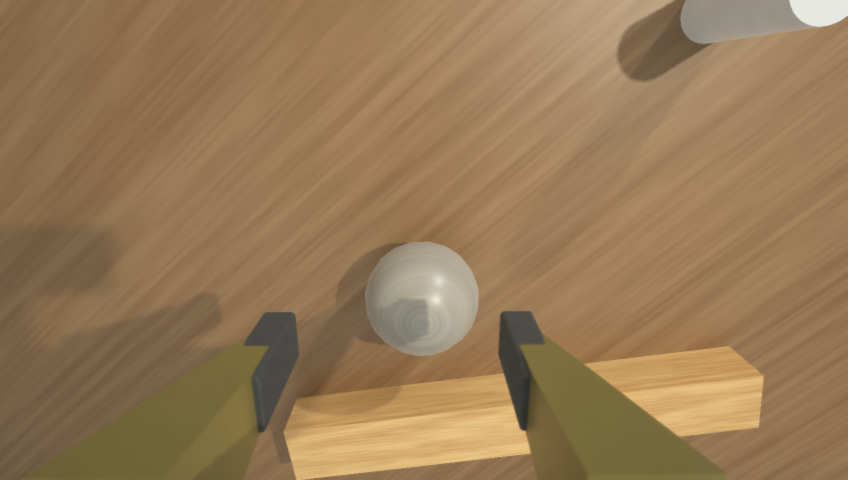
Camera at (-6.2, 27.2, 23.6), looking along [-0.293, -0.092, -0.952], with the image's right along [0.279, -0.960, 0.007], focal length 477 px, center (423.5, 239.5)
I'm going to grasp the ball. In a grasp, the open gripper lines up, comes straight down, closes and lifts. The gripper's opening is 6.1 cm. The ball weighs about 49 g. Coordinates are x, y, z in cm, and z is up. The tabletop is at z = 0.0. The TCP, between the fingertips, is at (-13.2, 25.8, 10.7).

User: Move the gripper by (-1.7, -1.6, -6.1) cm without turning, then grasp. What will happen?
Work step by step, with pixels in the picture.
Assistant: Open fingertips: (360, 308) and (498, 307)
Their height above the table: 4.6 cm
Way in: clear.
The fingers overlap it by 0.8 cm from their tips.
They meet a corner or a slope.
That's too steep for friction to hold.
Answer: It slips out of the fingers as they lift.
